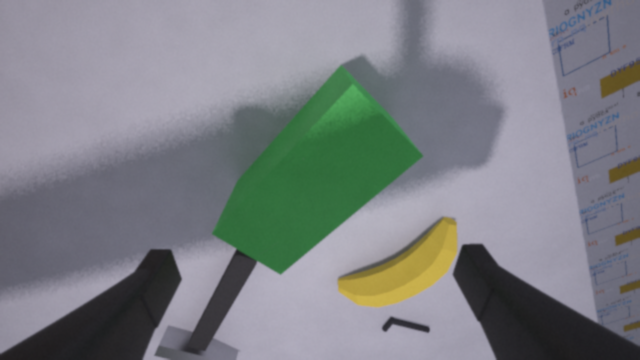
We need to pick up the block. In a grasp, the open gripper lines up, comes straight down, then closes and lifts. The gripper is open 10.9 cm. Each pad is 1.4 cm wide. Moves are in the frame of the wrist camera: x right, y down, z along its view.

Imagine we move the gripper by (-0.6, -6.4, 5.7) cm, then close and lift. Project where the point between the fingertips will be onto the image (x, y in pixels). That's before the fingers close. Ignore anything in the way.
(308, 126)

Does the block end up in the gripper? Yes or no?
No

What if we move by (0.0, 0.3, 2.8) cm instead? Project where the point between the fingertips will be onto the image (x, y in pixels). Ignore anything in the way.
(318, 251)

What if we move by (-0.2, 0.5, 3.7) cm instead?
(314, 251)

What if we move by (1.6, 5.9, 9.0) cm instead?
(340, 307)

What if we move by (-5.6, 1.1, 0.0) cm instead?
(174, 289)
